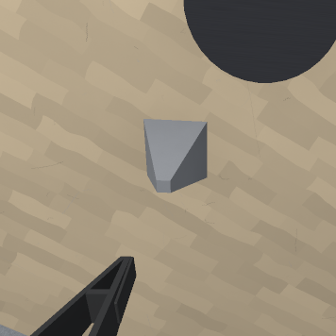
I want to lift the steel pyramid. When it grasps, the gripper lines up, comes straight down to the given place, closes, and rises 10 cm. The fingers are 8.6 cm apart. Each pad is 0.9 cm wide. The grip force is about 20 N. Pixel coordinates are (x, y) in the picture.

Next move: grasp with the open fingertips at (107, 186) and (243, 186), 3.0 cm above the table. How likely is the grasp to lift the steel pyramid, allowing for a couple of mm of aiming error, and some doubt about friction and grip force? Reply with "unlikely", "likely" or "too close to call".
likely
